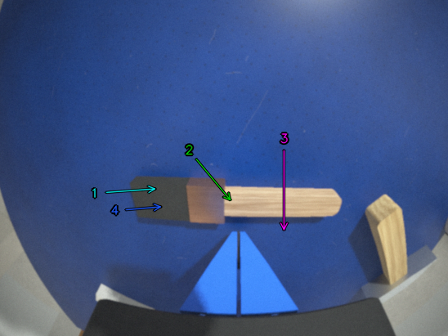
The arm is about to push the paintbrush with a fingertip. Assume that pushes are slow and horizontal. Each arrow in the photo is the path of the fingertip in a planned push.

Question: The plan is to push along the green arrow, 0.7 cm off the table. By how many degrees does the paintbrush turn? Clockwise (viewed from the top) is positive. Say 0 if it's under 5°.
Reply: 0
